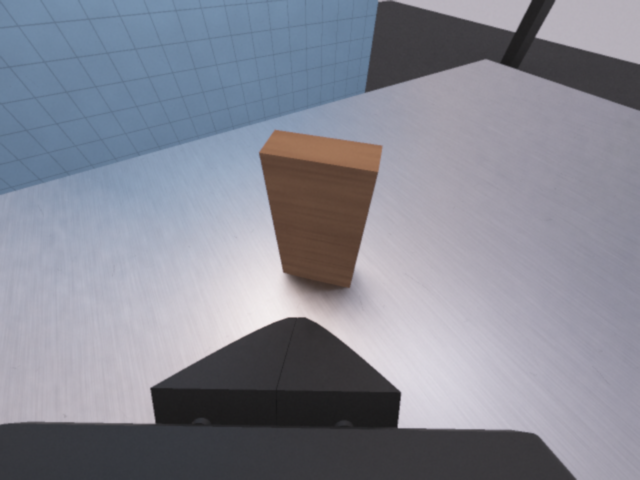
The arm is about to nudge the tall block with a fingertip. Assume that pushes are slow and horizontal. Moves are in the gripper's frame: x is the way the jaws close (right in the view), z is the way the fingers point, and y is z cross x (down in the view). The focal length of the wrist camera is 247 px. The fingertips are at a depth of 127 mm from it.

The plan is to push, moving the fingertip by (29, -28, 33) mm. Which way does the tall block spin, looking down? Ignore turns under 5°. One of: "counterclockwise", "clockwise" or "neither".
counterclockwise
